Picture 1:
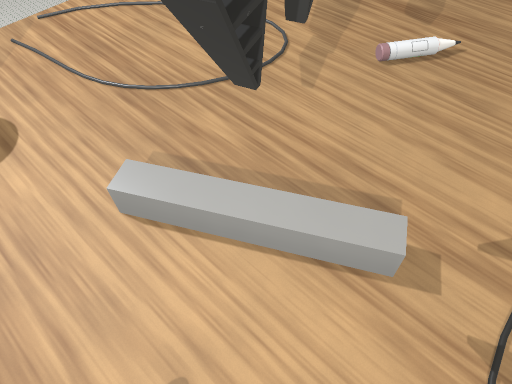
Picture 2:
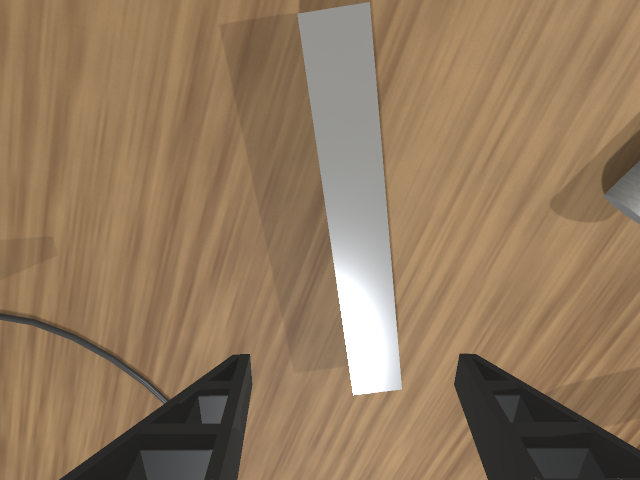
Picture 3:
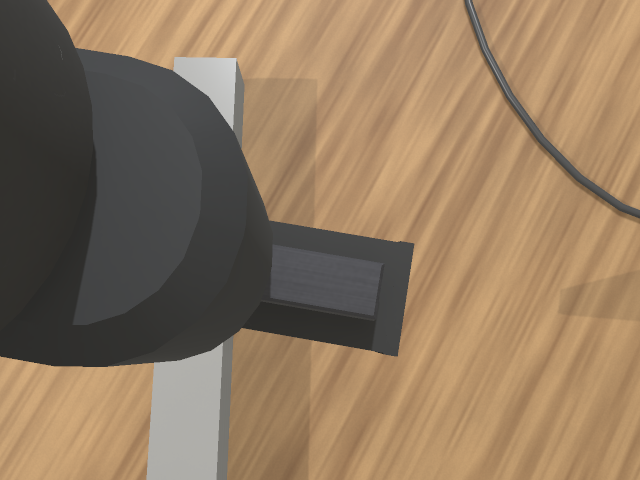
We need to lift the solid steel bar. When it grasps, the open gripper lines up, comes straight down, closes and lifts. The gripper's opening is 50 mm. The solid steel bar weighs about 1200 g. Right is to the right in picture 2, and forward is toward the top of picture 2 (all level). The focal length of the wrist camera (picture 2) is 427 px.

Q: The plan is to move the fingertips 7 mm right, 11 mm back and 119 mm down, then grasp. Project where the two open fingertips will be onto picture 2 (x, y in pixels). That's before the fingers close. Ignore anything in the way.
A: (297, 225) and (395, 225)

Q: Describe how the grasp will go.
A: It's held firmly, and lifts cleanly.

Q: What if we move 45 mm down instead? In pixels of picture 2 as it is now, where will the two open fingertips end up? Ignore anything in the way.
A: (269, 277) and (416, 278)

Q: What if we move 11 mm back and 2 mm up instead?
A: (253, 409) and (453, 408)

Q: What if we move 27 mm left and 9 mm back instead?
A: (146, 399) and (346, 398)

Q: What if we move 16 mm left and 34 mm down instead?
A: (214, 296) and (373, 296)
